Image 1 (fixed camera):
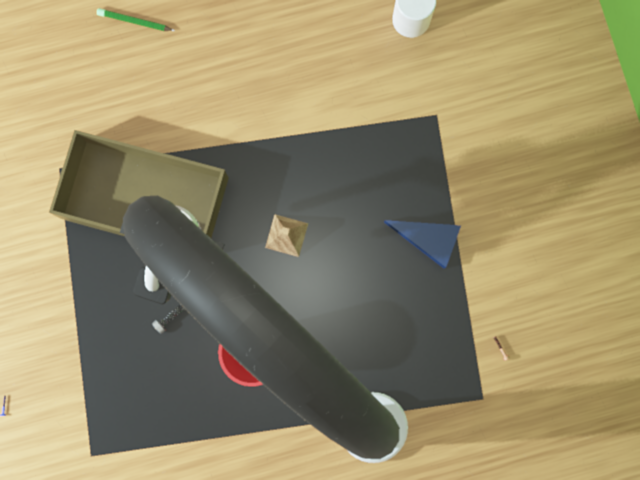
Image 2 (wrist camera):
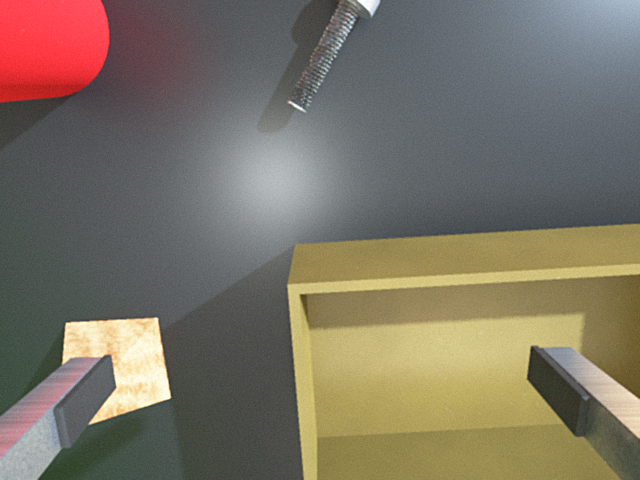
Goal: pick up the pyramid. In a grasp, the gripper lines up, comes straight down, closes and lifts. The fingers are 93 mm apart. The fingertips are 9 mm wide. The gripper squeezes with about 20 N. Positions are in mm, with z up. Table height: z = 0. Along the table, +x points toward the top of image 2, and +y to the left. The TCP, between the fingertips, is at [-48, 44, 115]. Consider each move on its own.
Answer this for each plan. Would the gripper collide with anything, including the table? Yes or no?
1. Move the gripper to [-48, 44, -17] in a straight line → Yes
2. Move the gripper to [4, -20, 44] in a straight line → No
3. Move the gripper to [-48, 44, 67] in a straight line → No
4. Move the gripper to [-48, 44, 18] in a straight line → Yes
